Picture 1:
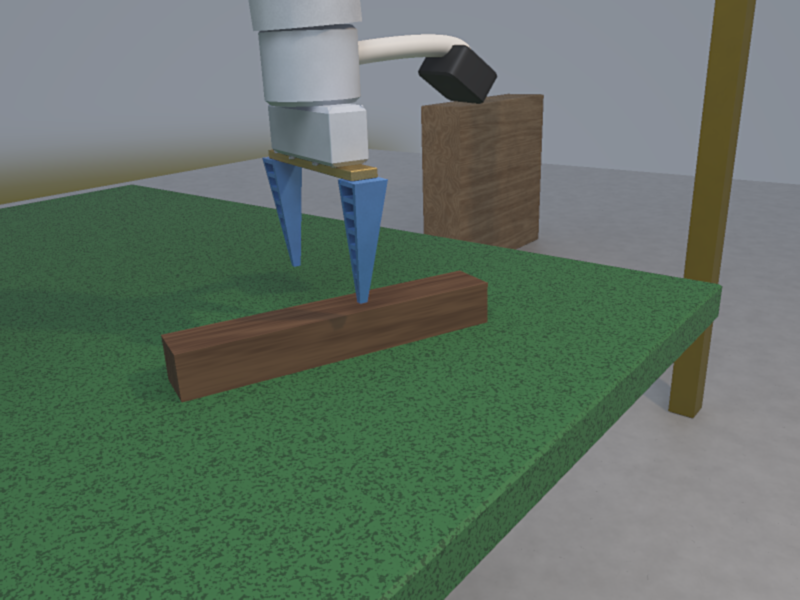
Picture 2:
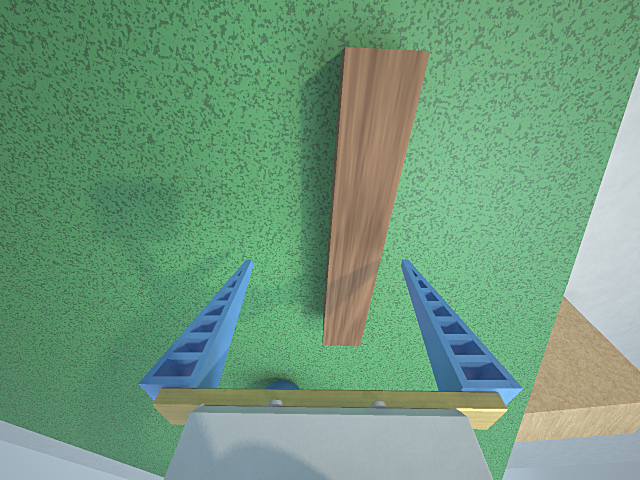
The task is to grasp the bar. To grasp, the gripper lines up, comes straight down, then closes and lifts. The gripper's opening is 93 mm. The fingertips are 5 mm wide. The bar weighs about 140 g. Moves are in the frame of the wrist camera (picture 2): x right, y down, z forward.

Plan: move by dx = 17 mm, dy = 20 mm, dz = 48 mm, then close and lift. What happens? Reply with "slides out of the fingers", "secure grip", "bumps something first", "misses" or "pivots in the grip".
secure grip

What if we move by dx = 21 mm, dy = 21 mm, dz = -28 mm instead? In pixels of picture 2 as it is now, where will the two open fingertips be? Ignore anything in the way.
(278, 307) and (461, 308)

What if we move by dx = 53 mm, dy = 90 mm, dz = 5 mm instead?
(336, 400) and (482, 402)

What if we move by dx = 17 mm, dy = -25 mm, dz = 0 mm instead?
(280, 222) and (429, 222)

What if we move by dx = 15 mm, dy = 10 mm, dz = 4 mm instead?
(277, 278) and (423, 278)

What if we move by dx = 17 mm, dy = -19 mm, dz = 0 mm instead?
(279, 232) and (429, 231)

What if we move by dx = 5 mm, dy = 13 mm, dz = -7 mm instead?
(257, 284) and (413, 285)

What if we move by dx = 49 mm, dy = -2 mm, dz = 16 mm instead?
(328, 257) and (464, 257)
